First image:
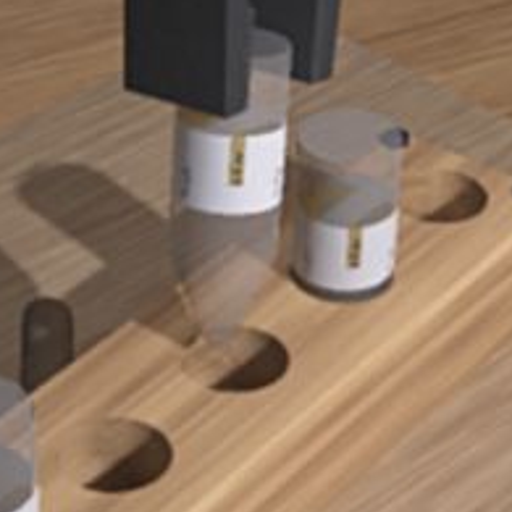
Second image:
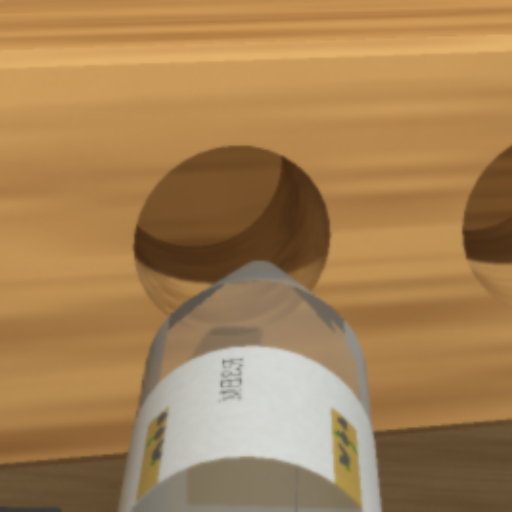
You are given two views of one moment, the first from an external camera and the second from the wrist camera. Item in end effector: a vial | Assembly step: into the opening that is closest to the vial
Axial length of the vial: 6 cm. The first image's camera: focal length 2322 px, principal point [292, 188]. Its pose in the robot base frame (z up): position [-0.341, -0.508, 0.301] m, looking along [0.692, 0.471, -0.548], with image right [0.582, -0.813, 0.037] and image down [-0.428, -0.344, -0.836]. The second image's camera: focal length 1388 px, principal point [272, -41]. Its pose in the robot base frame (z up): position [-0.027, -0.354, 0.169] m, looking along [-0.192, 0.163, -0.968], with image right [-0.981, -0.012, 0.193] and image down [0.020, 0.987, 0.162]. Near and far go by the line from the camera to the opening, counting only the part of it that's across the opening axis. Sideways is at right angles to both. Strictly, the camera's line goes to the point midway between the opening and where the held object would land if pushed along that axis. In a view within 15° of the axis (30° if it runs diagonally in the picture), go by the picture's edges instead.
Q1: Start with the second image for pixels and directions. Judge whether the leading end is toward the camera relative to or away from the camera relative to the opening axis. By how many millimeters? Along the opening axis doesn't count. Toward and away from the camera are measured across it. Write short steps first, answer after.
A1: The second image: leading end at [259, 282], opening at [233, 241]
The first image: leading end at [216, 339], opening at [234, 358]
Let g be the gap along the axis, d the offset away from the second image's camera, and s the offset to the right in the second image
s ≈ 0.7 mm
In the second image it looks 5.0 mm out along the axis: 0.39 g + 0.92 d - 0.01 s = 5.0
In the first image it looks 3.6 mm out along the axis: 0.79 g + 0.12 d - 0.6 s = 3.6
Solving: g = 4.6 mm, d = 3.5 mm
Final answer: away, 3.5 mm

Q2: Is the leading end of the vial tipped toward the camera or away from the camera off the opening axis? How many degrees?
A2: toward, 1 degree

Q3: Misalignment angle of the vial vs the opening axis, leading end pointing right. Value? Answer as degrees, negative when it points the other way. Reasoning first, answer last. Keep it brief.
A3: Leading end at [259, 282]
30 mm back along its center line: [252, 457]
If it were straight, that would be at [325, 421]
The difference has a component of 81.7 px left
At about 12.01 px/mm, that's 81.7 / 12.01 = 6.8 mm
Its rear end leans asin(6.8 / 30) = 13° that way, so its leading end points right
Final answer: 13
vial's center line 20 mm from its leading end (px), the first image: [222, 242]
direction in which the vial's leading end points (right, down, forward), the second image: [0.01, -0.26, 0.96]
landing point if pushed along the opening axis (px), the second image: [252, 266]
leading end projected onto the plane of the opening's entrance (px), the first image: [215, 358]
